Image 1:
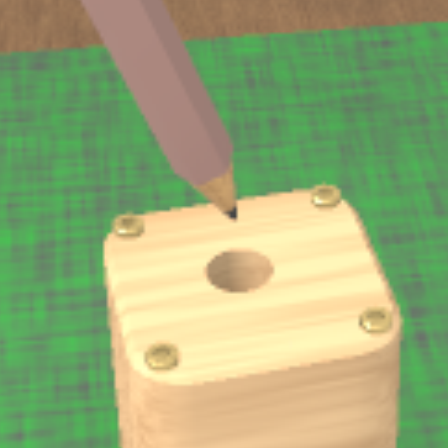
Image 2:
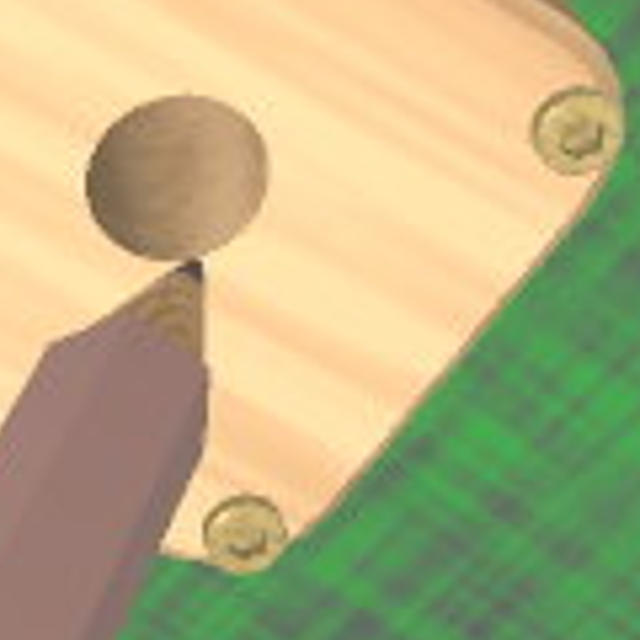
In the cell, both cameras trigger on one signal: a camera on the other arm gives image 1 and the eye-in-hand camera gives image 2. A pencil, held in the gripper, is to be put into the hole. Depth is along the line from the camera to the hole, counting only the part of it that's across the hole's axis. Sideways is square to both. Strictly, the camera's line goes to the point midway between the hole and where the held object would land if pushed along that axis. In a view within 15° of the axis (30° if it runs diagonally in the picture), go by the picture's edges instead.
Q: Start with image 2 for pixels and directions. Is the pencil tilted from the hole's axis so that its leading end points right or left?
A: right

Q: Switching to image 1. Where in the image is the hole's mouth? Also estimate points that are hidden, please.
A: (239, 270)

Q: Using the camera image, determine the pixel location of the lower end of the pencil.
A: (234, 218)

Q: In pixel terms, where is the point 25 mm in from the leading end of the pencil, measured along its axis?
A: (190, 133)

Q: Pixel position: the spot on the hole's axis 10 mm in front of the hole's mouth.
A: (238, 227)

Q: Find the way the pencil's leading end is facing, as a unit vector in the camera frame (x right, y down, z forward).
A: [0.22, 0.60, 0.77]

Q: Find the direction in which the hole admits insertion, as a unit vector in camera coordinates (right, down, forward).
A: [-0.02, 0.81, 0.58]

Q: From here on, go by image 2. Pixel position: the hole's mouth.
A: (177, 179)

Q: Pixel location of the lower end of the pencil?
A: (195, 265)

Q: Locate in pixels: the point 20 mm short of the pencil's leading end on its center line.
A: (116, 416)

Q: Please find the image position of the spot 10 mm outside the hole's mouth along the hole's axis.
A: (201, 246)

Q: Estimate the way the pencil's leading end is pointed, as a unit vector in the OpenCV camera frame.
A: [0.37, -0.47, 0.80]

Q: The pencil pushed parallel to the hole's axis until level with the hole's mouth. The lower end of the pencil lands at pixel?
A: (165, 180)

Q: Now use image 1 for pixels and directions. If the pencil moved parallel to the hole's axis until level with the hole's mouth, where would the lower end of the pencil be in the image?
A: (236, 272)

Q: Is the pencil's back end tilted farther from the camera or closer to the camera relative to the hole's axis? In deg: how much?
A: 15° closer
